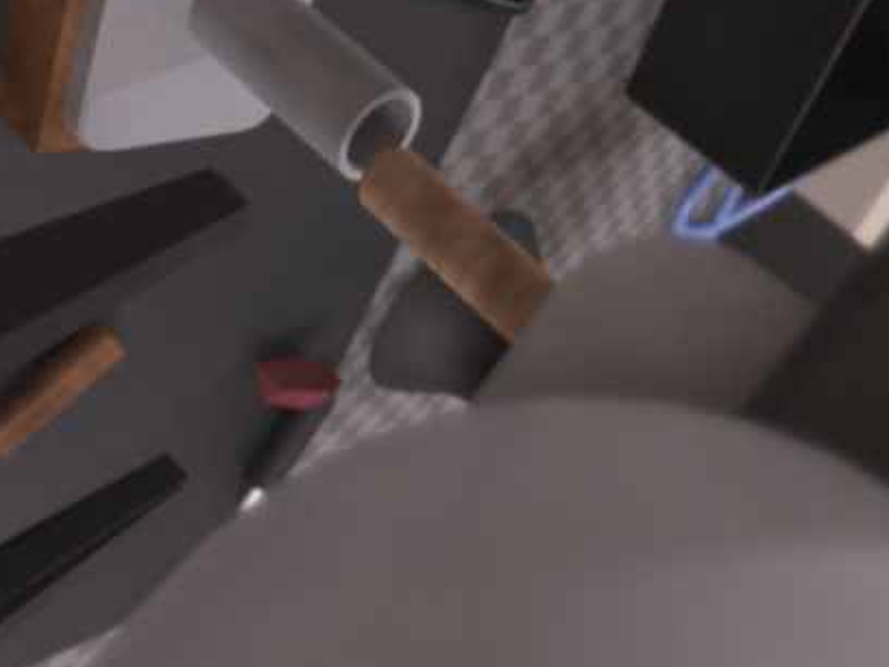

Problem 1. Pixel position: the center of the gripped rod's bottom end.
x=380, y=170
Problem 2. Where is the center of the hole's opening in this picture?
x=380, y=135
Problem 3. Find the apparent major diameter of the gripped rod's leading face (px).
48 px
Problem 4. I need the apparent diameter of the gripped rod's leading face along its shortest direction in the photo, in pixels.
26 px
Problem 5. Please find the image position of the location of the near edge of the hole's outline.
x=362, y=119
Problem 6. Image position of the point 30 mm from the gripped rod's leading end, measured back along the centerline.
x=509, y=289
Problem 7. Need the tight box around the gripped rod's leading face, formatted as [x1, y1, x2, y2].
[361, 150, 398, 189]
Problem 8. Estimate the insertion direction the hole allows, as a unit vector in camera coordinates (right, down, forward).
[-0.73, -0.64, 0.25]
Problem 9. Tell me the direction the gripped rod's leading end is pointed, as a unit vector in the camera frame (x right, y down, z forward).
[-0.70, -0.65, 0.29]
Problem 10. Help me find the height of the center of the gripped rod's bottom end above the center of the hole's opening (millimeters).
5.9 mm
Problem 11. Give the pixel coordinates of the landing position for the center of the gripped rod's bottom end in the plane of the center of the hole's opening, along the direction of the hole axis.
x=354, y=148
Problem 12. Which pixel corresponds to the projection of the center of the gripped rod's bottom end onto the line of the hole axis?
x=405, y=157
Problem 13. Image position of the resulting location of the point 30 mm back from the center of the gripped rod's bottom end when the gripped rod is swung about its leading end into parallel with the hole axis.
x=515, y=288
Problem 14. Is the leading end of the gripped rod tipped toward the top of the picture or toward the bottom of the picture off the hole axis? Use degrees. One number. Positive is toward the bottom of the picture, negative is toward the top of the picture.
-1
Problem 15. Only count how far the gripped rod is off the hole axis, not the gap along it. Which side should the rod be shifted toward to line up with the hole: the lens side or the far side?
the far side
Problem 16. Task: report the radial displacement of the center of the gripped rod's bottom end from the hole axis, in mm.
5.4 mm
